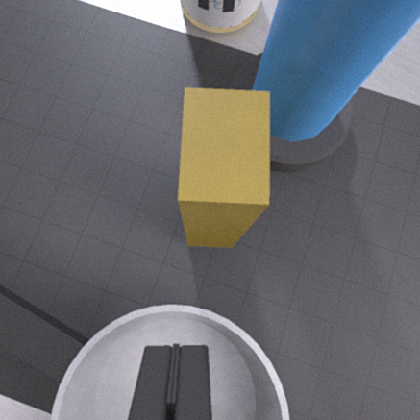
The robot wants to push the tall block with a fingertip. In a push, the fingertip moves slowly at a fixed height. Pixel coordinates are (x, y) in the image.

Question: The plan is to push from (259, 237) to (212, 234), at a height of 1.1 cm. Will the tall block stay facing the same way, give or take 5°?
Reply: No.
